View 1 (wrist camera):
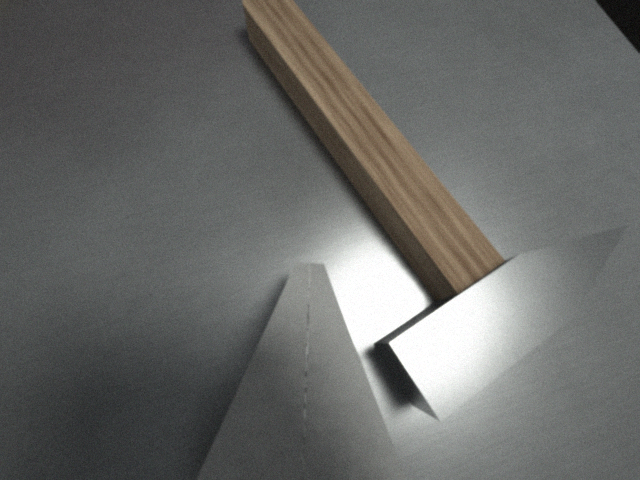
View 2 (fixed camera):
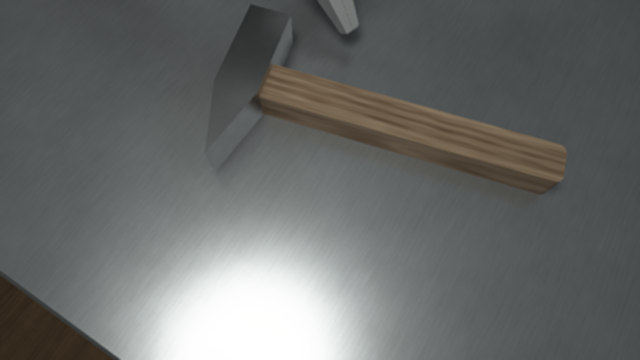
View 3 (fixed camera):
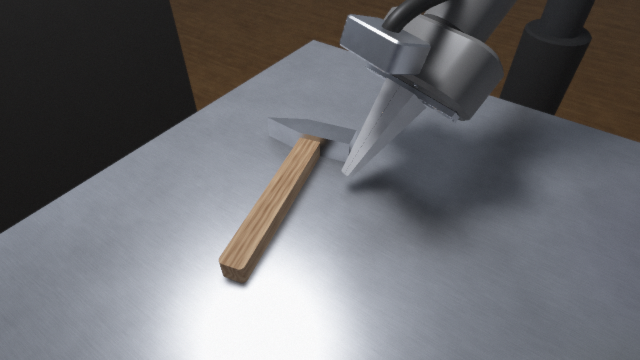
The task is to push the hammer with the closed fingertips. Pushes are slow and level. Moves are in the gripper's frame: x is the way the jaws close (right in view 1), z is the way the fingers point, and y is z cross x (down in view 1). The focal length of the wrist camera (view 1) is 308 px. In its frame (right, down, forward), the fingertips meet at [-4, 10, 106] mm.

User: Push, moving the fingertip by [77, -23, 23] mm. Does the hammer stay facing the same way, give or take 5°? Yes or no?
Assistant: No

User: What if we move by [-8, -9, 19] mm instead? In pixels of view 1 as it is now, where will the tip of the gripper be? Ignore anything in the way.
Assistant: [290, 223]
